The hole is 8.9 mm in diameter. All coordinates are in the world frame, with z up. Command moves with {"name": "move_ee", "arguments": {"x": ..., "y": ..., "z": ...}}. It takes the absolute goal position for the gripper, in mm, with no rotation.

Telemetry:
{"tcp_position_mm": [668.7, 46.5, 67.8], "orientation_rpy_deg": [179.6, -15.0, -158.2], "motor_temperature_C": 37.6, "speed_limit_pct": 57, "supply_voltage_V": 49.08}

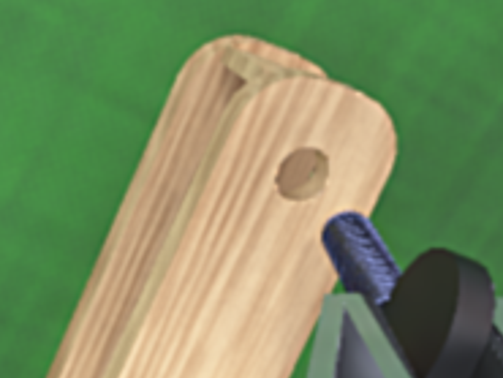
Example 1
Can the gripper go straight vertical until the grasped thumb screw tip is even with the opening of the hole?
{"name": "move_ee", "arguments": {"x": 668.7, "y": 46.5, "z": 59.1}}

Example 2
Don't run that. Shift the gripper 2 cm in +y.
{"name": "move_ee", "arguments": {"x": 668.7, "y": 66.5, "z": 67.8}}
